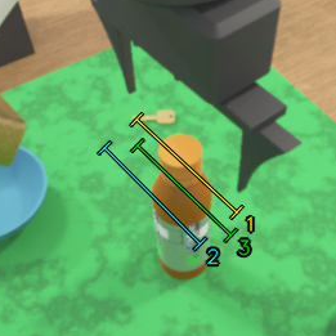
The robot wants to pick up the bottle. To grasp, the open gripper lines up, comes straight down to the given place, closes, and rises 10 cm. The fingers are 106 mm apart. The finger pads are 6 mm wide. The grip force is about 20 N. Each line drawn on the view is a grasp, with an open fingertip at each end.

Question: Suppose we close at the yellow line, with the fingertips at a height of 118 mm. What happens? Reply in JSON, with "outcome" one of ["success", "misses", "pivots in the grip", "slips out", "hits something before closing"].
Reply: {"outcome": "success"}
